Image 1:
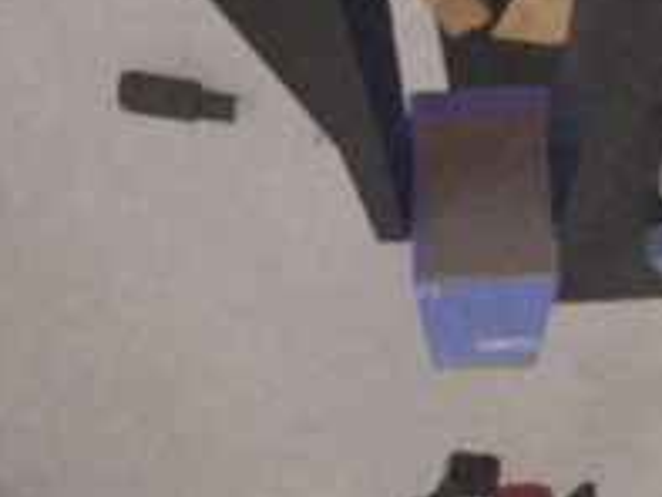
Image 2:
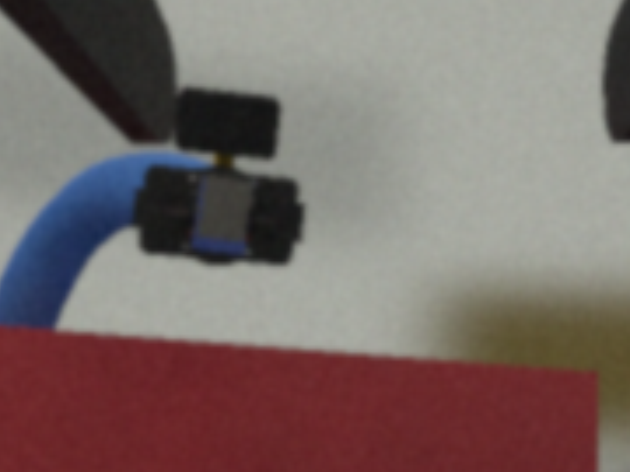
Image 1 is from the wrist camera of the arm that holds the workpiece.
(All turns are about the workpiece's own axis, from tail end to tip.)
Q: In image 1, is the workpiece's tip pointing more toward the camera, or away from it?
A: away

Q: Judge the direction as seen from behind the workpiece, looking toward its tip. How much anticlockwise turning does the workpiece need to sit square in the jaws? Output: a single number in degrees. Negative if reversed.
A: -2
